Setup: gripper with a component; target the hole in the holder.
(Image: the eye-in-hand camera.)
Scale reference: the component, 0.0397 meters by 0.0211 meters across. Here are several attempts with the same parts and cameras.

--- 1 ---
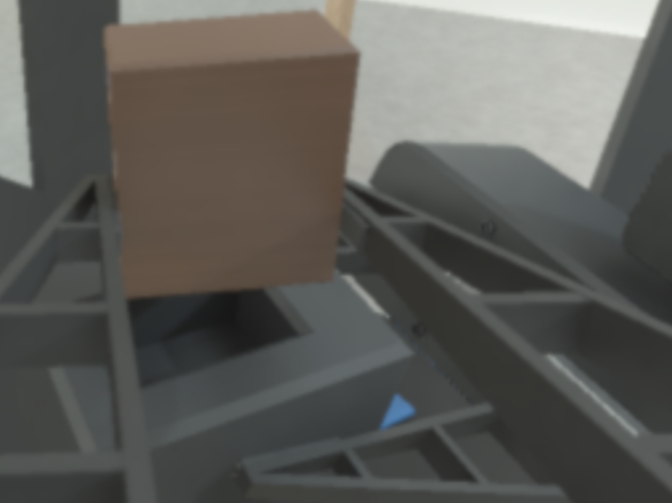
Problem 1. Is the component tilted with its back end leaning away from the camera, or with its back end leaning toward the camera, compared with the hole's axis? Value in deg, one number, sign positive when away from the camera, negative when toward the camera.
+5
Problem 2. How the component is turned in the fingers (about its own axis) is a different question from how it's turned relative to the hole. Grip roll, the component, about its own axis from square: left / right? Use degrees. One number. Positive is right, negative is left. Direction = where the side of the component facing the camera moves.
0
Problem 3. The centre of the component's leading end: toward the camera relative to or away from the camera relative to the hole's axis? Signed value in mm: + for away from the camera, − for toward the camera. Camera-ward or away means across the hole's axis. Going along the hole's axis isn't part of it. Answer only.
+3
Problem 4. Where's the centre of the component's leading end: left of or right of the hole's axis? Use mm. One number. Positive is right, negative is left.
+4
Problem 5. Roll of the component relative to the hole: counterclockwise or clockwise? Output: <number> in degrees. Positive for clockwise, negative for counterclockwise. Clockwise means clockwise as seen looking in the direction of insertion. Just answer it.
+19

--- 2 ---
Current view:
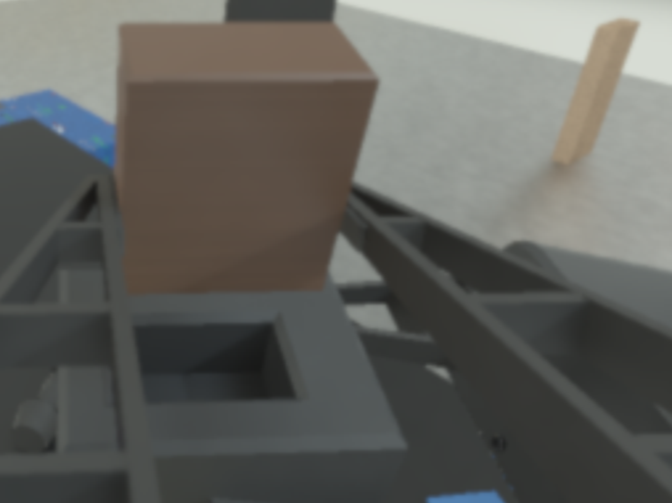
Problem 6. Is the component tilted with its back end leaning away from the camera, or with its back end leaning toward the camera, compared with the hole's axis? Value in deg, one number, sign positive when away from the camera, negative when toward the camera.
0
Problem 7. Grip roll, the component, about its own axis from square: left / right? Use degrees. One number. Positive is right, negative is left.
0
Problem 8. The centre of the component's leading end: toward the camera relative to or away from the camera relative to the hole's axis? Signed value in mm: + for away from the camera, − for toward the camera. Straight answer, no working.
0
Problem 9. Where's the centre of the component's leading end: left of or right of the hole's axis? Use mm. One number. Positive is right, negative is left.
0
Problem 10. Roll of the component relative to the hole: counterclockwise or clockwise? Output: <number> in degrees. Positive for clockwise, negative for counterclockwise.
0

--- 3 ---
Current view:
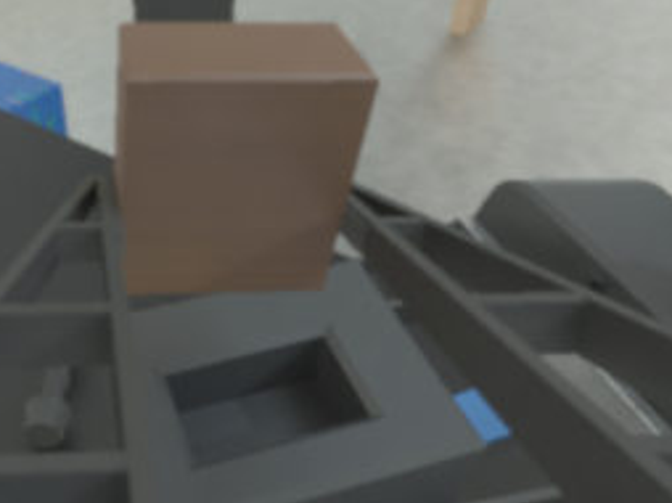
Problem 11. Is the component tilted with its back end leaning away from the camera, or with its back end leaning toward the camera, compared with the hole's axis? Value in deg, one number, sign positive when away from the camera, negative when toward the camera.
+7
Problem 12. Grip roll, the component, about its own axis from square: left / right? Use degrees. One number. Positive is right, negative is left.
0
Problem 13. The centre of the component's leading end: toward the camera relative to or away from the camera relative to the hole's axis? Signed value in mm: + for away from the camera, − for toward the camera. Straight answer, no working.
+7
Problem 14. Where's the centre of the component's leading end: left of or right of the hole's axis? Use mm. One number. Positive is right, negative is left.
-14
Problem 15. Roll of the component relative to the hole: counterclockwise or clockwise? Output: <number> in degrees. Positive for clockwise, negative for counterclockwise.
+11

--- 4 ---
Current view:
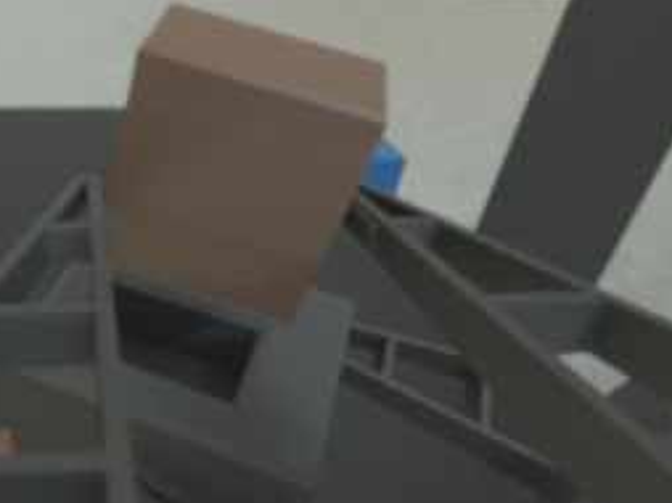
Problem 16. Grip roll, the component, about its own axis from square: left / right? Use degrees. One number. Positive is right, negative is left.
-21
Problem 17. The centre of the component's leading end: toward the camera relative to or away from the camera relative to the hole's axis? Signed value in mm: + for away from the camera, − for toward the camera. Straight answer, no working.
-6
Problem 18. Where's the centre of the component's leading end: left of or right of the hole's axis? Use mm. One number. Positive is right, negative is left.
+6
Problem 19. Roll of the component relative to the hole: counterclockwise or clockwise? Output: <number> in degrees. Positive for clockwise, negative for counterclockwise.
-6

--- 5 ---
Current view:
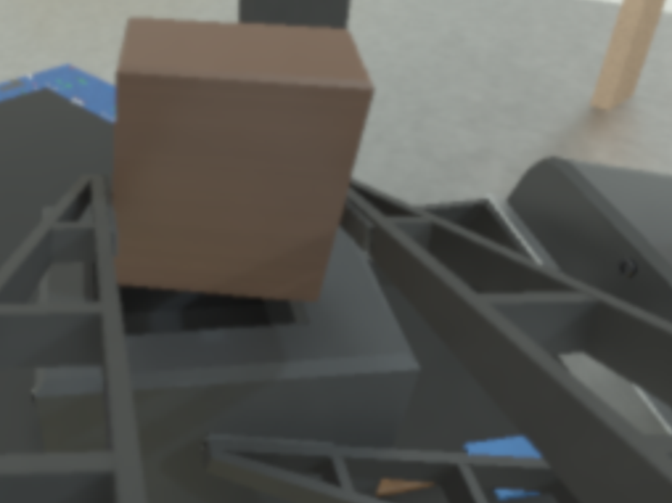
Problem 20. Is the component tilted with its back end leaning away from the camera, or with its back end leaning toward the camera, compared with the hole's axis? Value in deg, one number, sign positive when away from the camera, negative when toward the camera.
+2
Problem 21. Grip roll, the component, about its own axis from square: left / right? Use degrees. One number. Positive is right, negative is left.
-9
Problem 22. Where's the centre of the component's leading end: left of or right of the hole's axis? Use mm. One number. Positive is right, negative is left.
+5
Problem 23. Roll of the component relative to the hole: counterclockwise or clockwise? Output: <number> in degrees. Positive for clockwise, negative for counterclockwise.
+9

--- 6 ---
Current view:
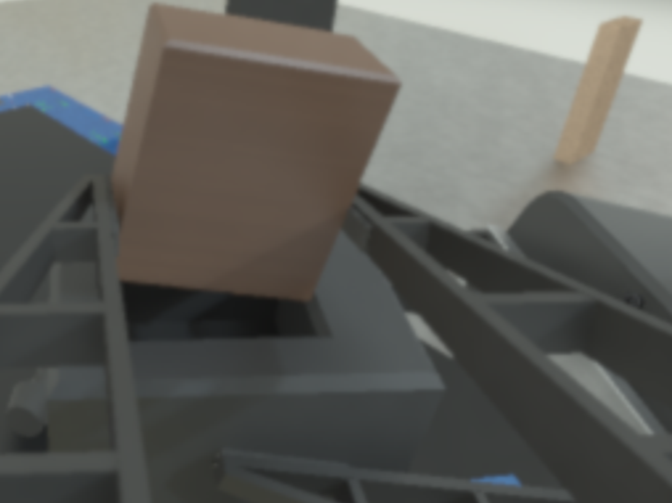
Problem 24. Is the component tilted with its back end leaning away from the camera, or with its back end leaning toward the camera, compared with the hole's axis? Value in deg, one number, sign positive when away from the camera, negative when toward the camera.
+7
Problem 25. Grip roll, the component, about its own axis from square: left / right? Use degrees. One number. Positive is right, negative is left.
0
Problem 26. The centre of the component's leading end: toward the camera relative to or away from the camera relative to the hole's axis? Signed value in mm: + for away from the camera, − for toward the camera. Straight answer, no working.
+2
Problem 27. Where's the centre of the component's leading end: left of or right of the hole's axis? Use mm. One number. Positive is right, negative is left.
-2
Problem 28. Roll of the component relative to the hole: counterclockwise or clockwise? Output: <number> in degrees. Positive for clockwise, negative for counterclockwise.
0

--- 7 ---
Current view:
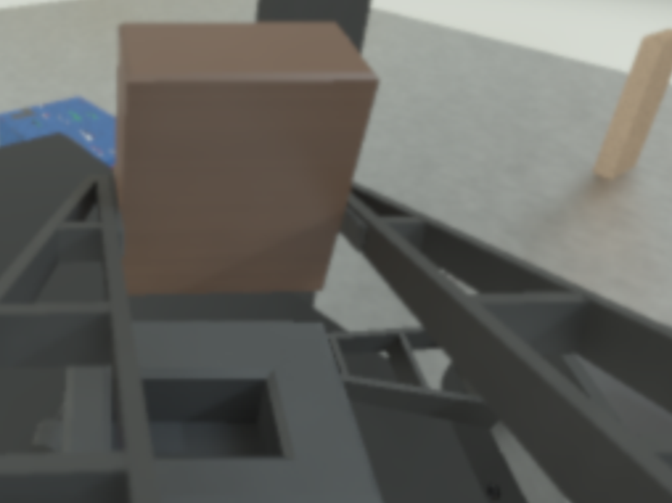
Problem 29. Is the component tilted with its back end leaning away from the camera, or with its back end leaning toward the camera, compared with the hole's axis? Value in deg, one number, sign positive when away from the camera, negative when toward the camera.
0
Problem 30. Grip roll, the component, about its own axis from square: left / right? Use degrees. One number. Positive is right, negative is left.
0
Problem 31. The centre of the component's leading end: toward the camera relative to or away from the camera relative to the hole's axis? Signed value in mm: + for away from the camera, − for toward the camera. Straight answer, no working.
0
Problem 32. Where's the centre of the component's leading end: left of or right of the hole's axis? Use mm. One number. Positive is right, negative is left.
0
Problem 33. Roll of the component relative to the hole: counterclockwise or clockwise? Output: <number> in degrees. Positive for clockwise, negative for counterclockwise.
-3

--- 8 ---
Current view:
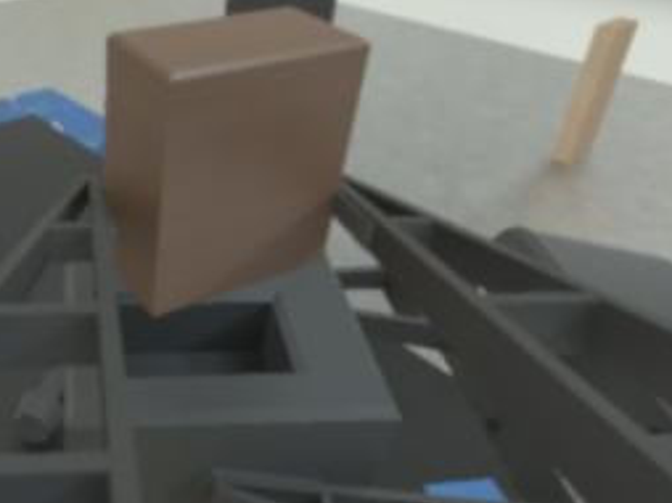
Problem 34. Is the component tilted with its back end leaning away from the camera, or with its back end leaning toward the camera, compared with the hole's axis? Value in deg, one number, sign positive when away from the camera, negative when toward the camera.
+5
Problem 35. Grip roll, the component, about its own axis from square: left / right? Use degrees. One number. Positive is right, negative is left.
+24
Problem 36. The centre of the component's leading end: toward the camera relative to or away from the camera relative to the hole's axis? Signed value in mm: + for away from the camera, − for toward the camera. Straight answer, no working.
-8
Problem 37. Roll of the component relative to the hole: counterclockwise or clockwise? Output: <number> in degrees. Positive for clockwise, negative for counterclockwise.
-24
